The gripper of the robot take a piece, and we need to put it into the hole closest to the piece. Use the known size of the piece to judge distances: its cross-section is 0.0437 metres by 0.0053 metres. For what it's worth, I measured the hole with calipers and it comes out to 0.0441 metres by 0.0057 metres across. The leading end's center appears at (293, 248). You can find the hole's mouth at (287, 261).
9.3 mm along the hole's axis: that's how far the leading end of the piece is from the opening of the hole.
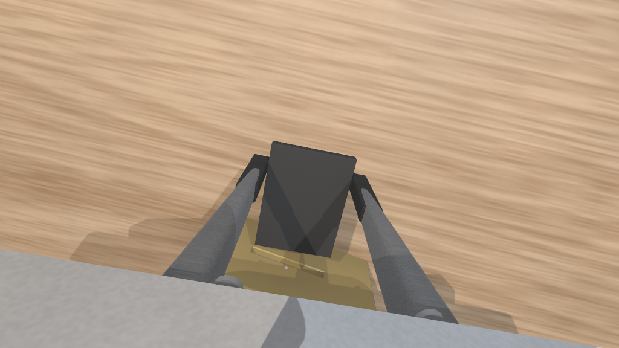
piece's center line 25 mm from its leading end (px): (301, 210)
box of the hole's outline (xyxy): [250, 246, 323, 277]
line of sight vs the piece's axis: 56.4°
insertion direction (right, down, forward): [-0.34, 0.90, 0.29]
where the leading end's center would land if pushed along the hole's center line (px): (288, 262)
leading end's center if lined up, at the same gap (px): (292, 248)

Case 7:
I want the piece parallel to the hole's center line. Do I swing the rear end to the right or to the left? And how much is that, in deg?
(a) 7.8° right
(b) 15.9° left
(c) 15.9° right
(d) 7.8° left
a

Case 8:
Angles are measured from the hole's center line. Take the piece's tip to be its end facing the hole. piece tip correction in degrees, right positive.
-7.8

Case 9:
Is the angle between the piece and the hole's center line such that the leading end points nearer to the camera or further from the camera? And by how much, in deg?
3.2° further

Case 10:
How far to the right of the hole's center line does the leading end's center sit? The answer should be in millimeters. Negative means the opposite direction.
0

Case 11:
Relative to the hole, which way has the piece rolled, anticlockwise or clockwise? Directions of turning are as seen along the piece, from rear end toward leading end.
anticlockwise

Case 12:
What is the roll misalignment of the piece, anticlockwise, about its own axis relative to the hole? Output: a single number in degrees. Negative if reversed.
5.1
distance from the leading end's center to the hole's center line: 0 mm
